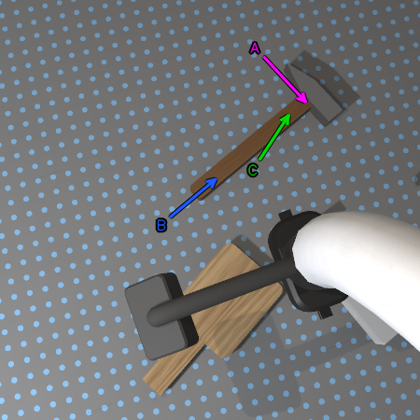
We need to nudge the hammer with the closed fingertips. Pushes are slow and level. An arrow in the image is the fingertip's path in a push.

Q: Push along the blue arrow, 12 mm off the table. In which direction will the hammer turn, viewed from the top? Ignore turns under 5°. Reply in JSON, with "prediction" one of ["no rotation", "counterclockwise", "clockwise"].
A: {"prediction": "no rotation"}
